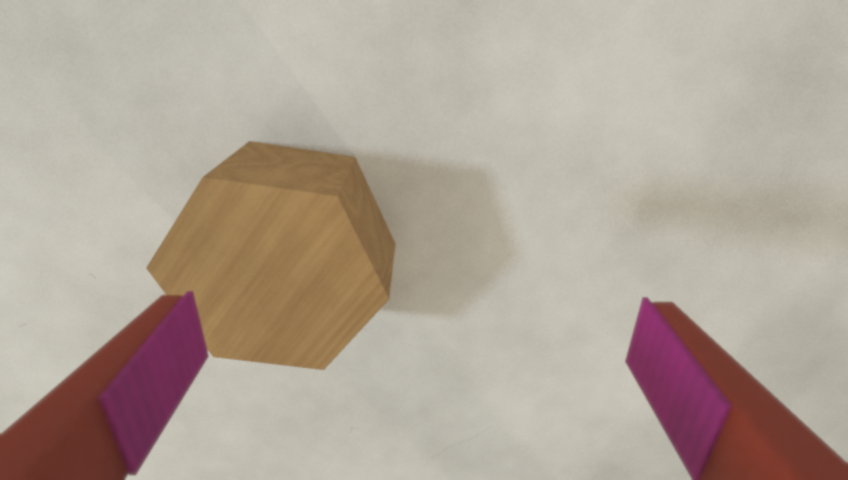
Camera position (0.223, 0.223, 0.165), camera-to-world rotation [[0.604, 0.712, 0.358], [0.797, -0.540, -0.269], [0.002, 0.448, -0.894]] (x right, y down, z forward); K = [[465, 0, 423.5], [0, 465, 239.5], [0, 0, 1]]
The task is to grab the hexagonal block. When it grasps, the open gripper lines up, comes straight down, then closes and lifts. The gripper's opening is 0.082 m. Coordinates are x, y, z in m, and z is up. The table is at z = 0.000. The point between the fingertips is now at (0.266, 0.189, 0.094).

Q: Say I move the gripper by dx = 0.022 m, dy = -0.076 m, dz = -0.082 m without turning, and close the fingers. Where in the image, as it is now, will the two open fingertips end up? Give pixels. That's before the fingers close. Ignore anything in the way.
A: (204, 329) and (405, 332)

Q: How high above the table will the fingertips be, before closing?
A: 0.012 m

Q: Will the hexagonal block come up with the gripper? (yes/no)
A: no
